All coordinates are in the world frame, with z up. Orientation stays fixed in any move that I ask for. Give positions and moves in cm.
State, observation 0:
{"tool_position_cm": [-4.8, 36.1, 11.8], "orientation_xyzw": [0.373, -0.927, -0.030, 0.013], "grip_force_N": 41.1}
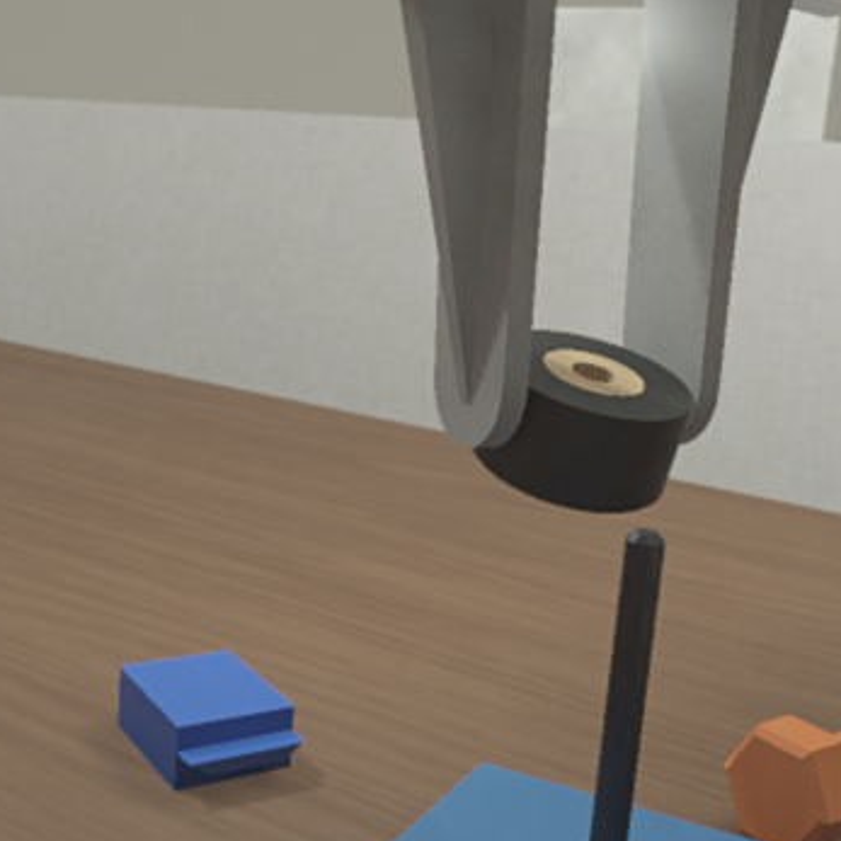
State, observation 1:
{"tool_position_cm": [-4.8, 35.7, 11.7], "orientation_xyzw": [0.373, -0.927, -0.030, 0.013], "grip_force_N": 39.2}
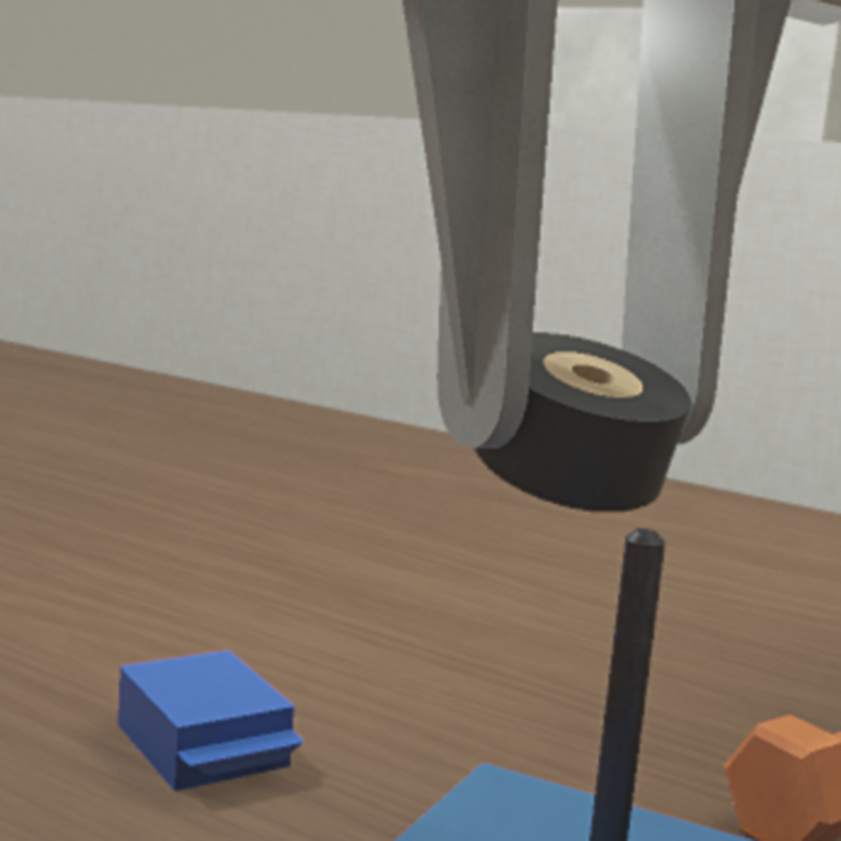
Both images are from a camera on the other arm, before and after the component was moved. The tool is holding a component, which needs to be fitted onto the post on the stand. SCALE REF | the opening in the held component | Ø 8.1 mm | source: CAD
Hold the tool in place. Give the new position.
[-4.8, 35.7, 11.7]
